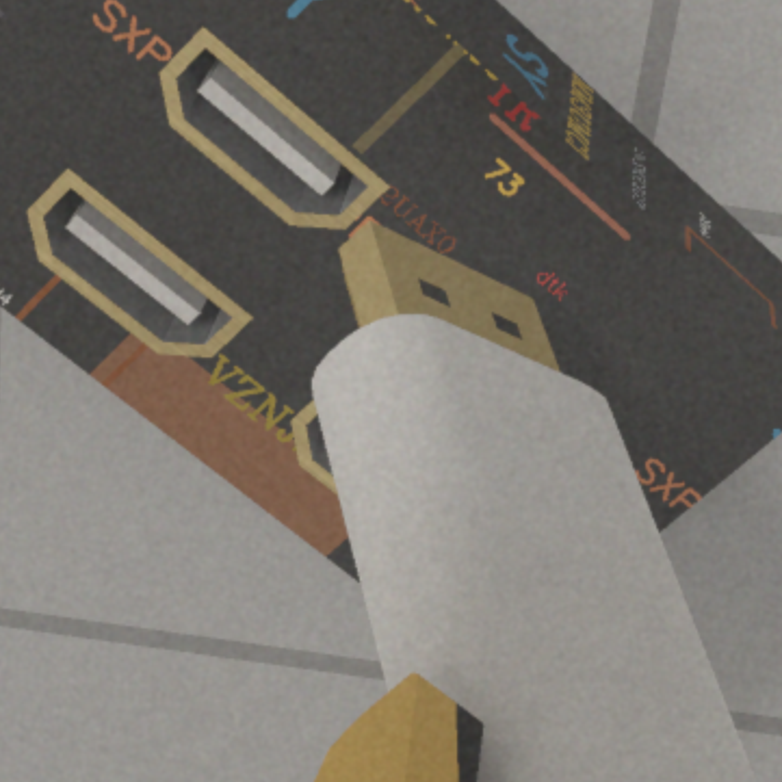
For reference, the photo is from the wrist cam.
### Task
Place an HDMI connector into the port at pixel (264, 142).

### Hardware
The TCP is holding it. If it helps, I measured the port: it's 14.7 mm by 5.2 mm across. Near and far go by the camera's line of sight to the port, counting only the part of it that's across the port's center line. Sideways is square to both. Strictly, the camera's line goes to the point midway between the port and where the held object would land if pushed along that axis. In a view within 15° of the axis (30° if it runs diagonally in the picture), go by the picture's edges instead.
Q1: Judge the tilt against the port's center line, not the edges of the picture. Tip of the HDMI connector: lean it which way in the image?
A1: Right

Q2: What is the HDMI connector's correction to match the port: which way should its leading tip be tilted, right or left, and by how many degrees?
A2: Right, 25 degrees

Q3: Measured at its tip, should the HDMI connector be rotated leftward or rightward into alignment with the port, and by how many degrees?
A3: Rightward, 25°

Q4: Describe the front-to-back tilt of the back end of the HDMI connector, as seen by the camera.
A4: Leaning away from the camera

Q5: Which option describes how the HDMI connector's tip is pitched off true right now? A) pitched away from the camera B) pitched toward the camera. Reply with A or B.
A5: B

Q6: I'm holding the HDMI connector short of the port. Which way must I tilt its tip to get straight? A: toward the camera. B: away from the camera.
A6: B

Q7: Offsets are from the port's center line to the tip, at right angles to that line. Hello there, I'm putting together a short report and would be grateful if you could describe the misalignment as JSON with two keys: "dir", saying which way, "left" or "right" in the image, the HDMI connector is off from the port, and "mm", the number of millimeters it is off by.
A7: {"dir": "right", "mm": 12.9}

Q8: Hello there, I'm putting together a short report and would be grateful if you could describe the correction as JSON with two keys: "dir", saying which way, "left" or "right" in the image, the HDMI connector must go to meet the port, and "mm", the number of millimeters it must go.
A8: {"dir": "left", "mm": 12.9}
